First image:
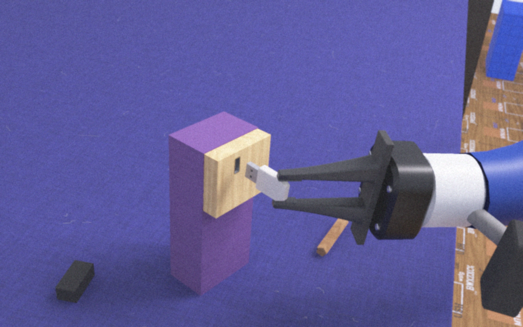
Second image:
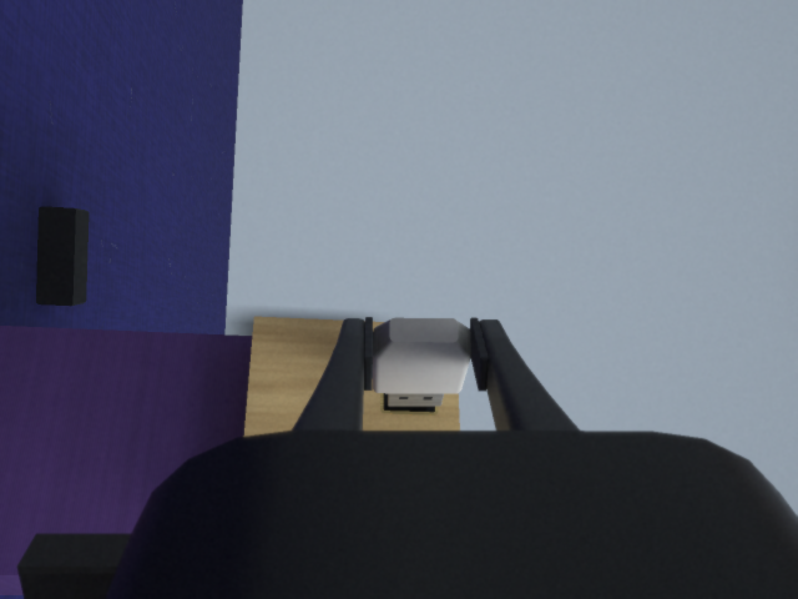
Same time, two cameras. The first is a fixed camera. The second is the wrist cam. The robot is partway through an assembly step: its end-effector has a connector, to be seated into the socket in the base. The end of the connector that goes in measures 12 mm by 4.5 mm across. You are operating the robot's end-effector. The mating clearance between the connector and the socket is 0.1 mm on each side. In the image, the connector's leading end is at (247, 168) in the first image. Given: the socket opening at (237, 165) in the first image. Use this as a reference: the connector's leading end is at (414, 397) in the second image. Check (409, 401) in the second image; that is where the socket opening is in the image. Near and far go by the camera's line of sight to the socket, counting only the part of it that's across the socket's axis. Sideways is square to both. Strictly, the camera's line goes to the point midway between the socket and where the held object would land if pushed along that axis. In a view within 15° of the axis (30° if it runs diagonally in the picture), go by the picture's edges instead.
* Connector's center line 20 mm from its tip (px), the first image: (268, 181)
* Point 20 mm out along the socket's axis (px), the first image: (257, 176)
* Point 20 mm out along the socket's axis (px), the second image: (421, 370)
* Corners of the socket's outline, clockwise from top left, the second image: (383, 391), (434, 393), (435, 412), (383, 410)
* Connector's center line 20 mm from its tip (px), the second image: (419, 364)
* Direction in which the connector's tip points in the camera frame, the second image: [-0.03, 0.44, 0.90]
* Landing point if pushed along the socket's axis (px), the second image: (409, 409)
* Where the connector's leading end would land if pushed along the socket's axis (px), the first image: (238, 164)

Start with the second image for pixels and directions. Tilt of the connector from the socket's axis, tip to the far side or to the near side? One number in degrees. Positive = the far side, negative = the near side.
+2

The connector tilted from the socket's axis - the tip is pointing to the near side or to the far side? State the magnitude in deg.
2 degrees to the far side

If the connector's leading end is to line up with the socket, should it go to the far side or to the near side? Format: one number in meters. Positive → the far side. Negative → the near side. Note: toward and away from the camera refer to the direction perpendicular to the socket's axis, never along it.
+0.0018

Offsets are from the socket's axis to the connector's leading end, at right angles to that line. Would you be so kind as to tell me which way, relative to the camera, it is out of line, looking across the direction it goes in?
Toward the camera

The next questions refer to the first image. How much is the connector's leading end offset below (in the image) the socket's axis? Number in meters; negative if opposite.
-0.0012

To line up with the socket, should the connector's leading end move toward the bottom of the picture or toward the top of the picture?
Down
